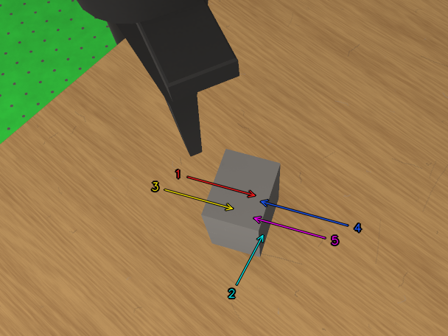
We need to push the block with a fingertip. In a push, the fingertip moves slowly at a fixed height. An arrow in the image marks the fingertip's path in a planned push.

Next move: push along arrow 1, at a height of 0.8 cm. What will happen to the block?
It slides, and turns clockwise by about 50° (seen from above).
